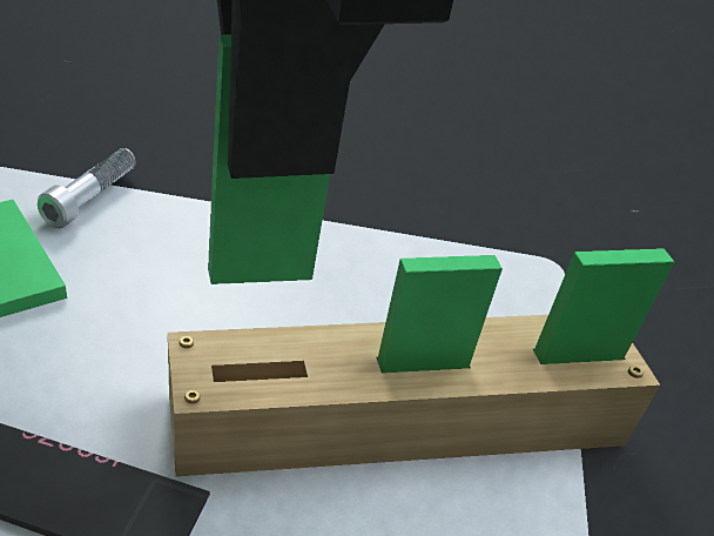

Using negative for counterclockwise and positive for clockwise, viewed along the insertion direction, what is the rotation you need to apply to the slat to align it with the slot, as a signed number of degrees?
+2°
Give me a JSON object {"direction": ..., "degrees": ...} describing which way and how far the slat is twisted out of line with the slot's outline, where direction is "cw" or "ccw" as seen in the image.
{"direction": "ccw", "degrees": 2}
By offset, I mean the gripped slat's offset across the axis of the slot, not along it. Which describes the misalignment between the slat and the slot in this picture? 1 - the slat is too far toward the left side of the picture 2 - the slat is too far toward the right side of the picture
1
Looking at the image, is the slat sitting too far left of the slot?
Yes
